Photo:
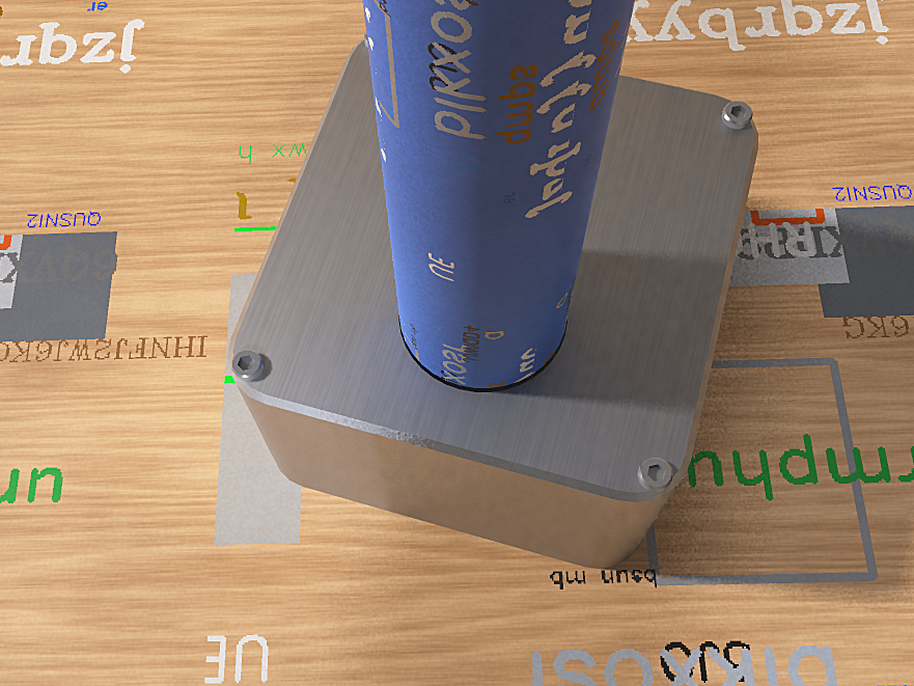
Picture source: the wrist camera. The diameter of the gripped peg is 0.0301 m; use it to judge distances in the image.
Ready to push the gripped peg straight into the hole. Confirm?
Yes. It's lined up and straight, so guide it straight in.

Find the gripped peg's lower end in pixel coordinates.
(482, 311)

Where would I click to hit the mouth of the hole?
(482, 315)

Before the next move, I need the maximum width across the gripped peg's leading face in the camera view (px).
167 px

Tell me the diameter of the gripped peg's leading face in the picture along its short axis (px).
147 px

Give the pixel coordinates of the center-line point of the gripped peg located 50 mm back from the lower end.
(490, 138)

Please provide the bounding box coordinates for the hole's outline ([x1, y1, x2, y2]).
[399, 243, 566, 391]

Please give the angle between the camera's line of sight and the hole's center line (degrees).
27.5°

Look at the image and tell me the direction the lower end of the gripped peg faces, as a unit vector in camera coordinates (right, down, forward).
[0.04, 0.38, 0.92]

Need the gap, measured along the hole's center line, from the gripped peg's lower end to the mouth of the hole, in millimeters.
1 mm

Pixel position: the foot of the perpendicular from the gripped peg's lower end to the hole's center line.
(483, 311)

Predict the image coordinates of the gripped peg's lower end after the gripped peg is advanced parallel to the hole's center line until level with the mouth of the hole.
(482, 315)

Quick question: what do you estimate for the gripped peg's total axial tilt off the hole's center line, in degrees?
0.1°
